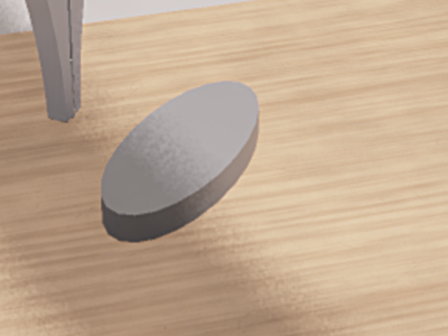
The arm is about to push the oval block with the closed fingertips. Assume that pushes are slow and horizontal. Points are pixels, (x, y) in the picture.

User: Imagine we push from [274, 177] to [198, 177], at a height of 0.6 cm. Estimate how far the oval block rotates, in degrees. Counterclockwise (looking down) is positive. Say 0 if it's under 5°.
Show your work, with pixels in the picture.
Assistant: In the picture, it goes mostly left.
The center of mass is at [182, 156].
The push's line passes below the center of mass.
Pushing left, below the center of mass, turns it clockwise.
Answer: -9
